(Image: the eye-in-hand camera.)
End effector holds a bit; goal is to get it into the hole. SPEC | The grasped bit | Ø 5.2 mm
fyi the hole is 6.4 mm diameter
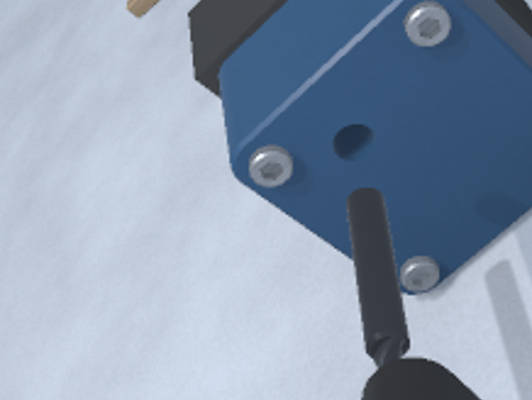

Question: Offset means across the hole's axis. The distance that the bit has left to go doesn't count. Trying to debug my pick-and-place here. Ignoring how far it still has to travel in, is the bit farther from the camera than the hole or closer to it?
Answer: Closer
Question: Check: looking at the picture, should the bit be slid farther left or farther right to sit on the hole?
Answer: Farther right
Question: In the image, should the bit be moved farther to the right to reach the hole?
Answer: Yes
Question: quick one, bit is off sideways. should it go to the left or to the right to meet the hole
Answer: to the right
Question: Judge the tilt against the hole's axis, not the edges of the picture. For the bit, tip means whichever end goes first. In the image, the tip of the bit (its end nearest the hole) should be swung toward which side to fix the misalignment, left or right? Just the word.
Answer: left
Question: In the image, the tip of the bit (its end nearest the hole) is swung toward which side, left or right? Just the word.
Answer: right
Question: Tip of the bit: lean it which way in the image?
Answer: Left
